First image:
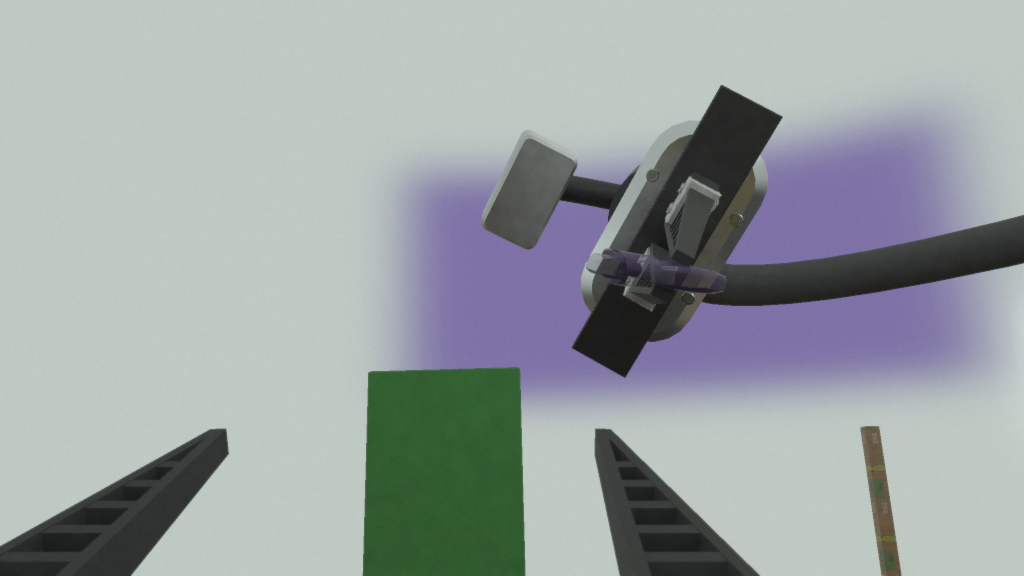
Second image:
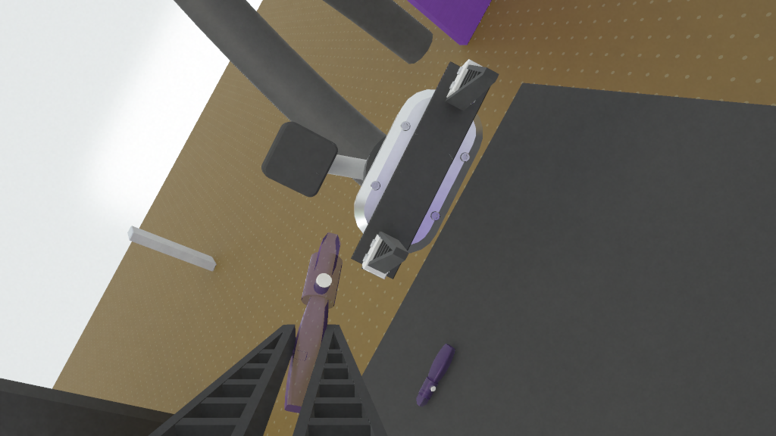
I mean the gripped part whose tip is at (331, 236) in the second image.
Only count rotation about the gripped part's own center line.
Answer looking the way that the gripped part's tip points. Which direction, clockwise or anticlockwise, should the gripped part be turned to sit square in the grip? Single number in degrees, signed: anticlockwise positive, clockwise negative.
+16
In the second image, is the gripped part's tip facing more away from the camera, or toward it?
Away
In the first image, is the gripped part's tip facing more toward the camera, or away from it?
Toward
